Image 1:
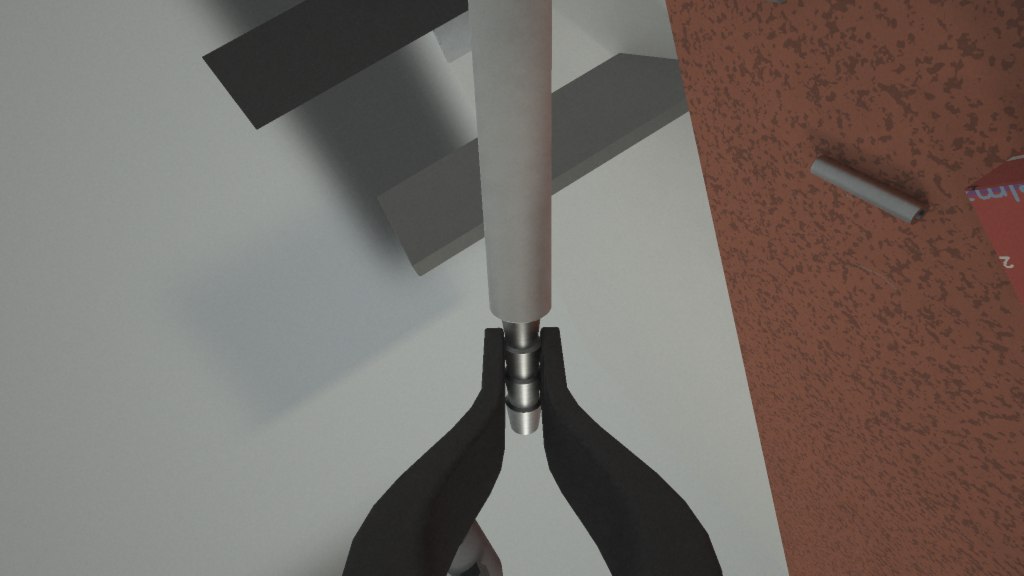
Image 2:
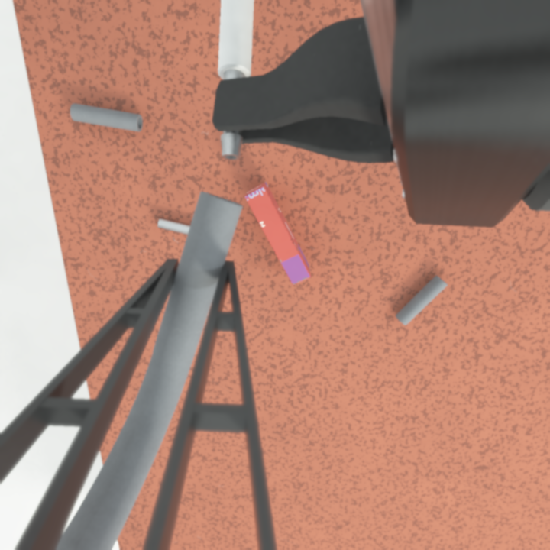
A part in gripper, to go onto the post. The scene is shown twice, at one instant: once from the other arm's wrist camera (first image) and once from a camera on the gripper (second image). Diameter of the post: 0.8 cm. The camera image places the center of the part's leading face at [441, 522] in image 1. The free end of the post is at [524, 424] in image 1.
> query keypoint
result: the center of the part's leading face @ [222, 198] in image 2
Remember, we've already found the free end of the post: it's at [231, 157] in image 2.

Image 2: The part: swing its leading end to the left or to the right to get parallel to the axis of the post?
Left
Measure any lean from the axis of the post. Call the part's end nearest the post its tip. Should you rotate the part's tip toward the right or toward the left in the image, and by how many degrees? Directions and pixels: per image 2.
Toward the left, 15.0°
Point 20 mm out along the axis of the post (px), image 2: [228, 212]
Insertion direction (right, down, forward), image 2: [0.04, -1.00, 0.04]
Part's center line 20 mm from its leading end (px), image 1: [459, 544]
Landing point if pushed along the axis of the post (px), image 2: [224, 131]
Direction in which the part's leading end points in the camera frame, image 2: [0.33, -0.93, -0.18]
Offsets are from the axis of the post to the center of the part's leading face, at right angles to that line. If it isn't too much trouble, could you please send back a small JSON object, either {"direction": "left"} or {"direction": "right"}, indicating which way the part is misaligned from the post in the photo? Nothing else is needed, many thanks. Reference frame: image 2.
{"direction": "left"}
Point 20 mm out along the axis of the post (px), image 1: [526, 486]
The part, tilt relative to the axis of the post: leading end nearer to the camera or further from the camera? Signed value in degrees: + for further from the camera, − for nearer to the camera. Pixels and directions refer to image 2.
-15.4
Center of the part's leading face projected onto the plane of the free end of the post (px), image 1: [431, 459]
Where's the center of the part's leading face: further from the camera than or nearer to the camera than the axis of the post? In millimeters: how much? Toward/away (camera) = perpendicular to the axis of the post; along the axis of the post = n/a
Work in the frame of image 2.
Nearer, 21 mm
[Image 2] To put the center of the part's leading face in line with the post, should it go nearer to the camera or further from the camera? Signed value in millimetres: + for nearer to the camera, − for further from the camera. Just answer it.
-21
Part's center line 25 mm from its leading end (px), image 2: [197, 276]
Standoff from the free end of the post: 20 mm
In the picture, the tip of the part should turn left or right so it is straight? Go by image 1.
right
